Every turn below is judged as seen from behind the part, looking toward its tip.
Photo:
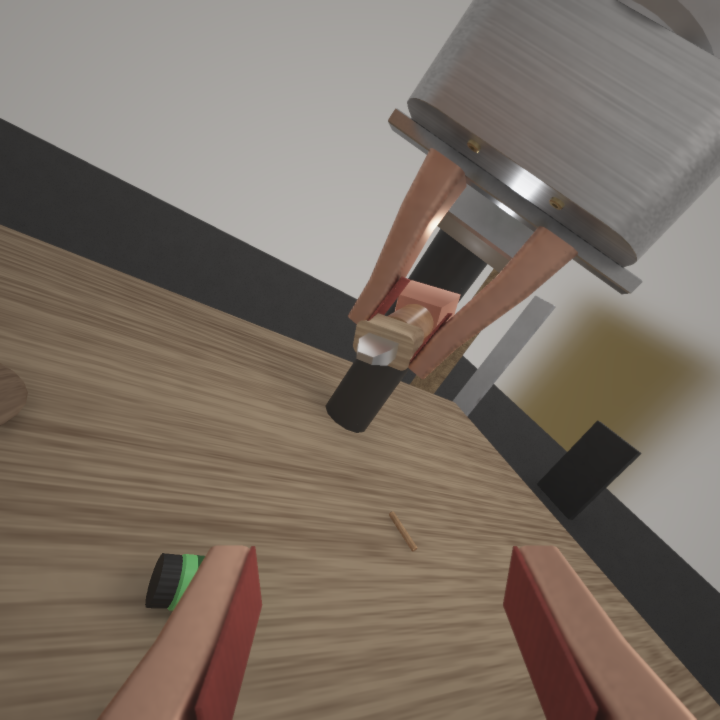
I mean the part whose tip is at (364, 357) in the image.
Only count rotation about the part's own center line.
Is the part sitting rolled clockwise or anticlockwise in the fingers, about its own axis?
Clockwise
